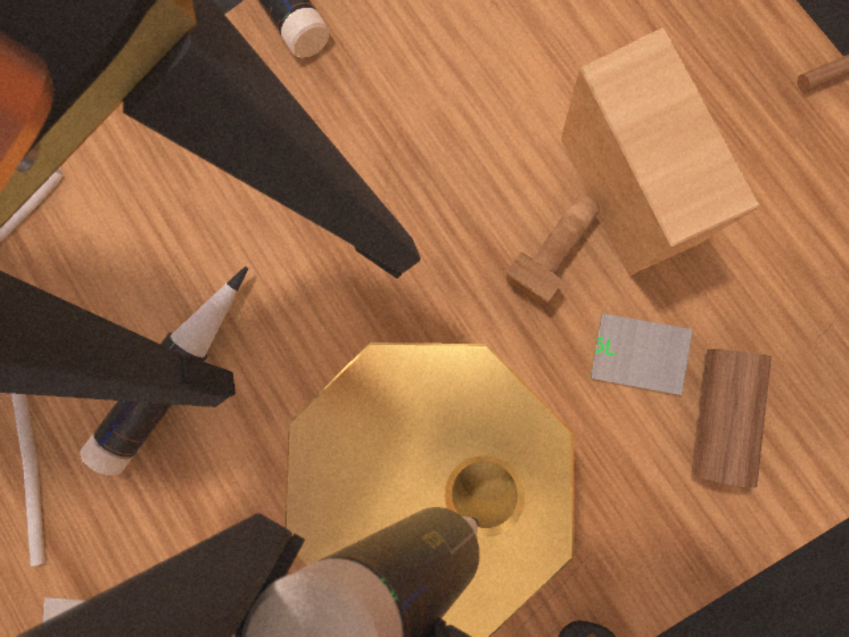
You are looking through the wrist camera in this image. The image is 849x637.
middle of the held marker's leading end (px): x=475, y=521
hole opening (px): x=484, y=496
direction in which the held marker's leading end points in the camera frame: [0.28, 0.17, 0.95]
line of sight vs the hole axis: 12 degrees

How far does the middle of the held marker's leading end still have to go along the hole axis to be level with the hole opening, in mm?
Hard to tell when looking along the axis: about 3 to 21 mm. A side view would help.
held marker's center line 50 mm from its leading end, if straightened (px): x=463, y=595
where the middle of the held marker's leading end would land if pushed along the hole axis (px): x=476, y=511

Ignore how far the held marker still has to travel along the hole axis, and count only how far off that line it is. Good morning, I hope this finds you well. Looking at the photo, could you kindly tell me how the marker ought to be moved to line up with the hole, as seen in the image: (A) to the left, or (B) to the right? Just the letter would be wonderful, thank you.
B

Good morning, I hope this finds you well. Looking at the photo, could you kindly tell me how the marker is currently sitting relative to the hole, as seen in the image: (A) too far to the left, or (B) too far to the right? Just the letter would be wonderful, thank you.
A

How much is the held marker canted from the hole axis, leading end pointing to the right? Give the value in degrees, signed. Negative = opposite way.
9

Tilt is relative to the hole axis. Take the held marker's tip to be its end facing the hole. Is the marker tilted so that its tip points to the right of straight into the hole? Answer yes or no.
yes

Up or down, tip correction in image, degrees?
Up 5°

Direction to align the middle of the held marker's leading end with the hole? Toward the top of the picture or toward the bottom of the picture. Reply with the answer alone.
up

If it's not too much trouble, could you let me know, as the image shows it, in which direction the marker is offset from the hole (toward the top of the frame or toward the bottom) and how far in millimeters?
Toward the bottom of the frame, 4.4 mm
